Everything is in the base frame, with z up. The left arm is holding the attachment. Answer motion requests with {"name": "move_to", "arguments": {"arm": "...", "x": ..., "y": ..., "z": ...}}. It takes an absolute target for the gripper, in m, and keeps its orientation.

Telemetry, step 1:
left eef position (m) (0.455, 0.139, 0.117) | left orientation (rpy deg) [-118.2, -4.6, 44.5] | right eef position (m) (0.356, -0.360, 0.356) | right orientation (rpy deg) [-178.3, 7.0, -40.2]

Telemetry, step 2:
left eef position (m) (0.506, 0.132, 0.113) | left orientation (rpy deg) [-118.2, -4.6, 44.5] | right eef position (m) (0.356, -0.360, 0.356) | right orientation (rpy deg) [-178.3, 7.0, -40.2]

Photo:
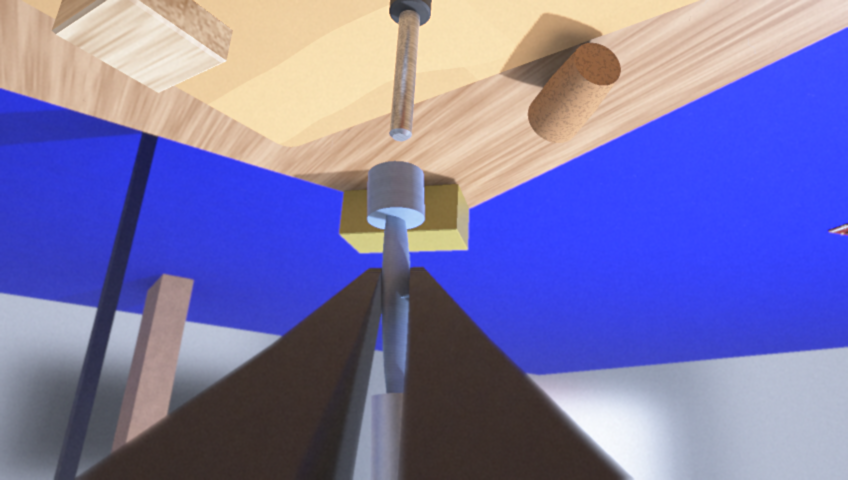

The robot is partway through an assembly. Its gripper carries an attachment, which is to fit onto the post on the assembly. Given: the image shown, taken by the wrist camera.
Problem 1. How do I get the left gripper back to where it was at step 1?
{"name": "move_to", "arguments": {"arm": "left", "x": 0.455, "y": 0.139, "z": 0.117}}
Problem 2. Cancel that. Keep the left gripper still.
{"name": "move_to", "arguments": {"arm": "left", "x": 0.506, "y": 0.132, "z": 0.113}}
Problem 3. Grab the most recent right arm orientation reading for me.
[-178.3, 7.0, -40.2]
